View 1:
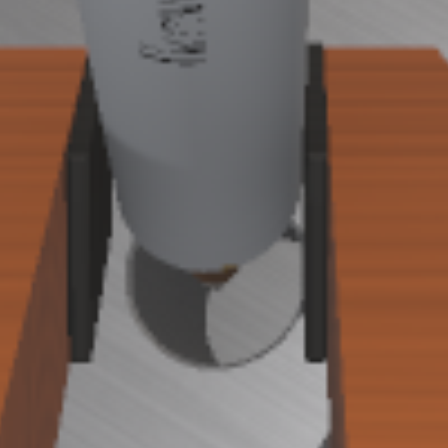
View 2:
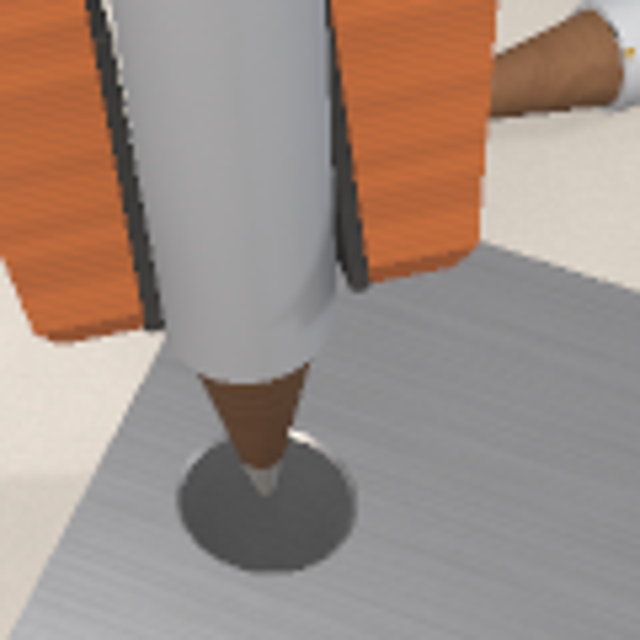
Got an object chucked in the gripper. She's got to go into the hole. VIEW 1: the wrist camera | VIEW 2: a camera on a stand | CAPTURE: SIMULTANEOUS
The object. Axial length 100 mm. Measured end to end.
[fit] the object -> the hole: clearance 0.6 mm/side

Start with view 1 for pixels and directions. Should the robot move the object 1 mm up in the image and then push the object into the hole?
Not yet. Tilt the object's rear end 8.6° left and 7.5° down in the image, pivoting on its leading end. Then make that move, and guide it straight in.
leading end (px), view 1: [216, 283]
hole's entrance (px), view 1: [217, 274]
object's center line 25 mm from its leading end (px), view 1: [209, 189]
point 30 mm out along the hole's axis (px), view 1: [136, 219]
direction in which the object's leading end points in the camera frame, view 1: [-0.05, 0.41, 0.91]
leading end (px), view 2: [265, 489]
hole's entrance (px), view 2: [267, 498]
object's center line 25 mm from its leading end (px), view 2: [249, 322]
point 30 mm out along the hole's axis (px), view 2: [303, 238]
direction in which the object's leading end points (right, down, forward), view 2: [0.13, 0.41, 0.90]
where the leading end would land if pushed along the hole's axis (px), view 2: [265, 491]
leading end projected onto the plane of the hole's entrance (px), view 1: [217, 283]
